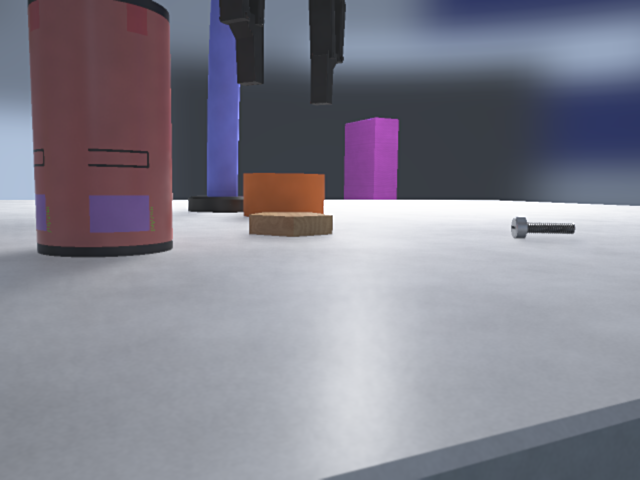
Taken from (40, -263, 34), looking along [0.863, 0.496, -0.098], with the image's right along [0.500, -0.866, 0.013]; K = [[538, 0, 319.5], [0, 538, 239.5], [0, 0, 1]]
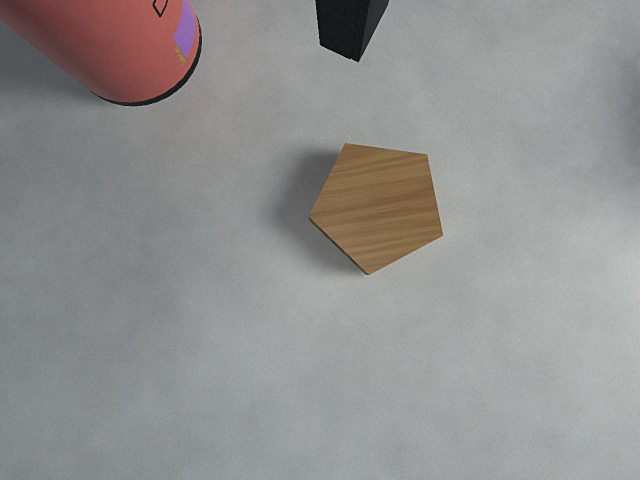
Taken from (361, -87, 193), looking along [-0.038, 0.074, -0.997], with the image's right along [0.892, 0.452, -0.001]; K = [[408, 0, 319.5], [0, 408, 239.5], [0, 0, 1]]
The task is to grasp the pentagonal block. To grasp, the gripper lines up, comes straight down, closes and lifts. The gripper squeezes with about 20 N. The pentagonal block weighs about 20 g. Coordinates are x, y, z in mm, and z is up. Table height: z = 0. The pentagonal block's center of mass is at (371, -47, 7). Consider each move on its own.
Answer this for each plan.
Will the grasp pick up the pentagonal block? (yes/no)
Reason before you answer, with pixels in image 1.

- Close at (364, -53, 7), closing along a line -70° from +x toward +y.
Open fingertips: (232, 223) and (353, 226)
Their height above the table: 7 mm
Way in: clear.
The fingers overlap it by 7 mm from their tips.
Width at the pads: 56 mm
Once gripped, the pads press on it about 20° from head-on.
Weight: about 20 g
Center of mass: (290, 223), 8 mm horizontally from the middle of where it's gripped
The pads can hold that.
Answer: yes

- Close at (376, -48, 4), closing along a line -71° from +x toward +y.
Open fingertips: (238, 225) and (354, 228)
Their height above the table: 4 mm
Way in: clear.
The fingers overlap it by 10 mm from their tips.
Width at the pads: 56 mm
Once gripped, the pads press on it head-on.
Weight: about 20 g
Center of mass: (290, 223), 5 mm horizontally from the middle of where it's gripped
The pads can hold that.
Answer: yes
